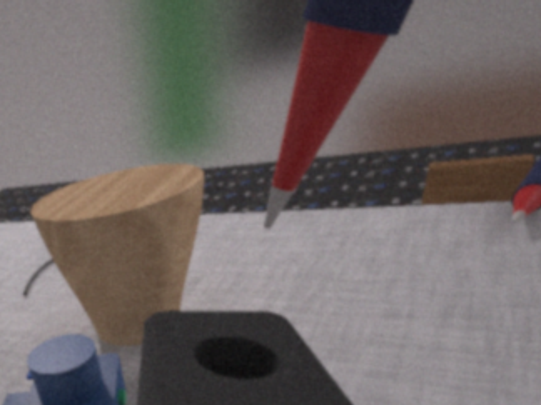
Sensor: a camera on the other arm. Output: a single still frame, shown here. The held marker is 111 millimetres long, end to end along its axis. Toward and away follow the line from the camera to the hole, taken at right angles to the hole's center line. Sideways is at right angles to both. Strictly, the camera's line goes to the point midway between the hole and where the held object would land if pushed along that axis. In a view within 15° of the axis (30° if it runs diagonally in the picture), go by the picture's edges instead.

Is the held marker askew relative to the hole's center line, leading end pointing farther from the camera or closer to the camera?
Farther
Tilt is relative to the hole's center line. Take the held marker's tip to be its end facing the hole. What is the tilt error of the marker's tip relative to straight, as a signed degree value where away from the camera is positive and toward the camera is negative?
+6.5°
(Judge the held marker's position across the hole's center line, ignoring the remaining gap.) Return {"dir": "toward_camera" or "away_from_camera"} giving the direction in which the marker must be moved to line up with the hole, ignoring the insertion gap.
{"dir": "toward_camera"}
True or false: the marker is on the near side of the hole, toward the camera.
False
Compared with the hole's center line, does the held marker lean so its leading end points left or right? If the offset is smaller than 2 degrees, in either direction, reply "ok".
Left
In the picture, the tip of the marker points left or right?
left
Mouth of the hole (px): (235, 356)
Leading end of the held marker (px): (266, 227)
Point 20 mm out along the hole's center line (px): (258, 255)
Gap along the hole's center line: 16.8 mm
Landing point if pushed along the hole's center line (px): (250, 298)
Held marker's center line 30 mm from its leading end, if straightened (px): (305, 60)
